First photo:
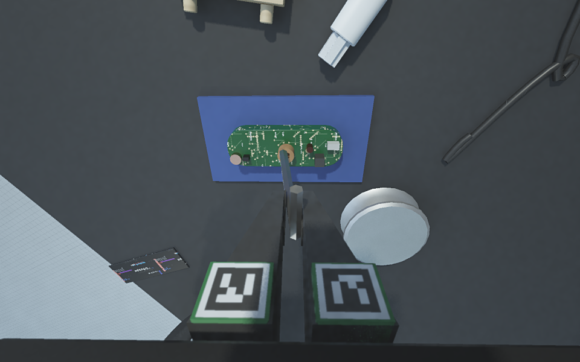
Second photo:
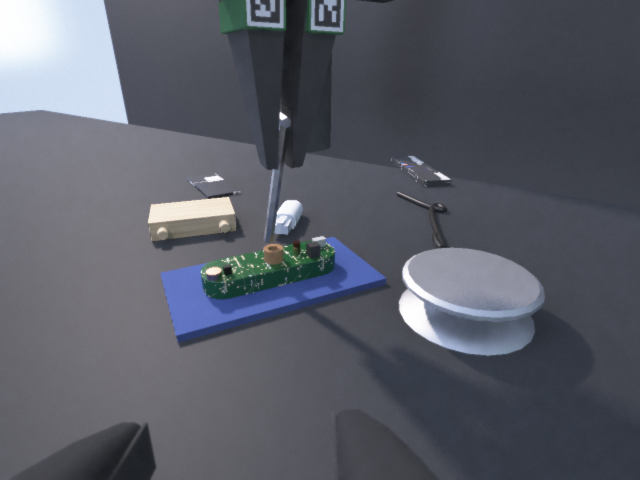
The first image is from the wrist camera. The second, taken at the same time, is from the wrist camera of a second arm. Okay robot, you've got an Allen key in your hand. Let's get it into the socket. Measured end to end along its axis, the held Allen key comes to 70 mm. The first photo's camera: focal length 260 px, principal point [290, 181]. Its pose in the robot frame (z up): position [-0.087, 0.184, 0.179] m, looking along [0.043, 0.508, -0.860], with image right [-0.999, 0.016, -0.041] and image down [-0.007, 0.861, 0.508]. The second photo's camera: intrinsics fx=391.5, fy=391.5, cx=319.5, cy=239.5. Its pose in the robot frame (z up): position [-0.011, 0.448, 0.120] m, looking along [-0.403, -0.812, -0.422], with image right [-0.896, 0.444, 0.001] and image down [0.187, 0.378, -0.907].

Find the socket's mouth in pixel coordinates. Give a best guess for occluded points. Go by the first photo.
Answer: [285, 155]

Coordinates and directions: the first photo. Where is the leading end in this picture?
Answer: [283, 152]

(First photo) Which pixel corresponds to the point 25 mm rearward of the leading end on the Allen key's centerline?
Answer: [286, 175]

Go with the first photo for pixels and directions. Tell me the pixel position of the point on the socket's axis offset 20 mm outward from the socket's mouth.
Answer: [283, 170]

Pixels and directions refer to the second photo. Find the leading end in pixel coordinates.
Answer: [268, 241]

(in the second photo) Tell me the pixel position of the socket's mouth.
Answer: [273, 248]

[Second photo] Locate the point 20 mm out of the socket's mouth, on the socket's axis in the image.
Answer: [271, 215]

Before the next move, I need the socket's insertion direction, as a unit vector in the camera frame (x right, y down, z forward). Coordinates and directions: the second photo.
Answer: [0.00, 0.91, 0.42]

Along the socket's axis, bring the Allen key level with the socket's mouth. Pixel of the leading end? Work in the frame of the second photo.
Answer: [268, 246]

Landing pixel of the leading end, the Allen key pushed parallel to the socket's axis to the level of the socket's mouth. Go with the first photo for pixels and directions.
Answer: [283, 150]

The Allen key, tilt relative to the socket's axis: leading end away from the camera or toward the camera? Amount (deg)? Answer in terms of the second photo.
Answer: Away, 3.6°

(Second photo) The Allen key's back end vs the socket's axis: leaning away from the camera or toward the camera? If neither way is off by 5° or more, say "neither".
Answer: neither

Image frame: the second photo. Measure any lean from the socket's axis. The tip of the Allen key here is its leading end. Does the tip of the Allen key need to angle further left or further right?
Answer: Further right

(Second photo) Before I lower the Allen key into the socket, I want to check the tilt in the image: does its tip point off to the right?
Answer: No

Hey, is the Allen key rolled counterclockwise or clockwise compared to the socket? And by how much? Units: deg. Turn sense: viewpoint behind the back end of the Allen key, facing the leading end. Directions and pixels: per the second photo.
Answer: Unclear from this view: somewhere between 24.0° clockwise and 8.0° counterclockwise. A closer look or another angle would help.

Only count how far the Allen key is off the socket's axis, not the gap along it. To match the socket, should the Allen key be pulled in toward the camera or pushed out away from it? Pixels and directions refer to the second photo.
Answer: Pulled in

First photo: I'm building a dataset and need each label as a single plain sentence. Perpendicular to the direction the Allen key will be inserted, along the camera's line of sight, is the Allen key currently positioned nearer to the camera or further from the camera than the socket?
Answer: It is positioned nearer to the camera.

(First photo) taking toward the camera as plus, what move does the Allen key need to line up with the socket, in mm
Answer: -3.4 mm
